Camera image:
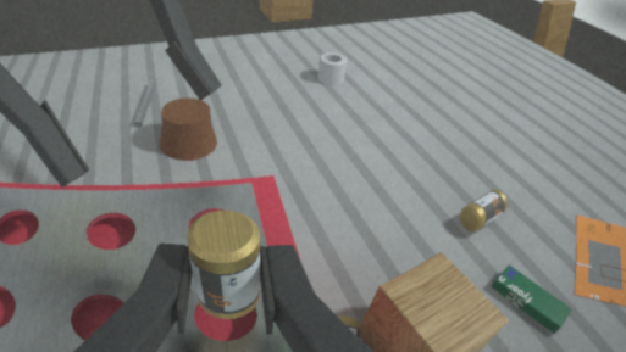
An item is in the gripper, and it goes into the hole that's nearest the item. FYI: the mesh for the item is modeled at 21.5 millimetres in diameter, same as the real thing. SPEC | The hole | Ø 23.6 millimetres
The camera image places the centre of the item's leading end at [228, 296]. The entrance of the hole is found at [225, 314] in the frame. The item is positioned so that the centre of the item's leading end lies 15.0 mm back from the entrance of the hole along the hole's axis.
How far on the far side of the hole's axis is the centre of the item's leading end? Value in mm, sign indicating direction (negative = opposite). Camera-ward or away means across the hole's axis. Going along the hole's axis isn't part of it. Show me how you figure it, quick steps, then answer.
Lower end at [228, 296], hole at [225, 314]
Gap along the axis ≈ 15.0 mm
Pushed straight in, it lands at [229, 315]
Its miss has a component of 0.9 px closer to the camera
Scale that way ≈ 2.16 px/mm
Offset = 0.9 / 2.16 = 0.4 mm
Answer: -0.4

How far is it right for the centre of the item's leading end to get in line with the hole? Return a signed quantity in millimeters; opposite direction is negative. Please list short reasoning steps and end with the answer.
Lower end at [228, 296], hole at [225, 314]
Gap along the axis ≈ 15.0 mm
Pushed straight in, it lands at [229, 315]
Its miss has a component of 3.3 px right
Scale that way ≈ 2.68 px/mm
Offset = 3.3 / 2.68 = 1.2 mm
Answer: -1.2

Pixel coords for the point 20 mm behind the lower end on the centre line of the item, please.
[225, 264]

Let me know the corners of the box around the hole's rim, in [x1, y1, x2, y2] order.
[194, 290, 257, 341]

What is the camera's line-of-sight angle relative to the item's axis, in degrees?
33

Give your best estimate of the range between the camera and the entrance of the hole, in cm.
16.7 cm

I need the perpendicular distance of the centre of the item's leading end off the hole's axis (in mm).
1.3
